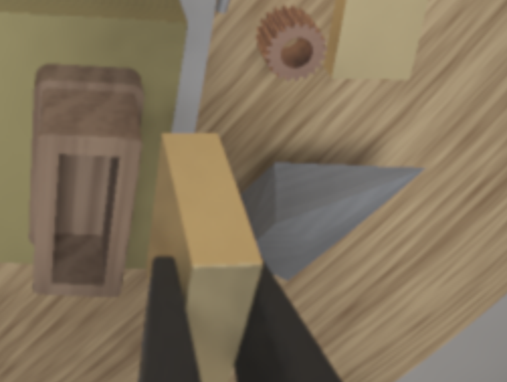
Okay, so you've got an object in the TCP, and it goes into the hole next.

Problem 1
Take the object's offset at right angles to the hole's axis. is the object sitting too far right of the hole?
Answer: yes
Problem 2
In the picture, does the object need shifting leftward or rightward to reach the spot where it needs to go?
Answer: It needs shifting leftward.
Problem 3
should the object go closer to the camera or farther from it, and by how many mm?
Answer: farther from the camera, 5.7 mm
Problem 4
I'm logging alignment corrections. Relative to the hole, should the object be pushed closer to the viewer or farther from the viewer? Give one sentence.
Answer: It should be pushed farther from the viewer.
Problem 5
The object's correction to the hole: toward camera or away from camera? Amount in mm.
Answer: Away from camera, 5.7 mm.
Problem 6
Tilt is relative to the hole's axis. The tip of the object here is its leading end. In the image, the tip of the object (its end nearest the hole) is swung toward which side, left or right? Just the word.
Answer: left
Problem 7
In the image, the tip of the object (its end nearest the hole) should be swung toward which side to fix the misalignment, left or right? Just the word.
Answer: right
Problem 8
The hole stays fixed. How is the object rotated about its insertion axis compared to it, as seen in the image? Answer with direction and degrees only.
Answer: counterclockwise 2 degrees
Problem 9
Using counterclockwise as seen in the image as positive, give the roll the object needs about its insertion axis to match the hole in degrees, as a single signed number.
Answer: -2
